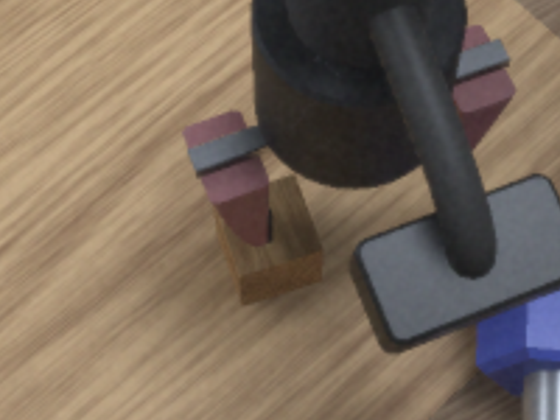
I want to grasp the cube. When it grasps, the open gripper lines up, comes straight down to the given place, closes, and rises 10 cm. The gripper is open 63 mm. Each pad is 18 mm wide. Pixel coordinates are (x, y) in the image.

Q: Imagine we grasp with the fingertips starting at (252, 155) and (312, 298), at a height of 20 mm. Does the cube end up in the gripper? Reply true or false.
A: true
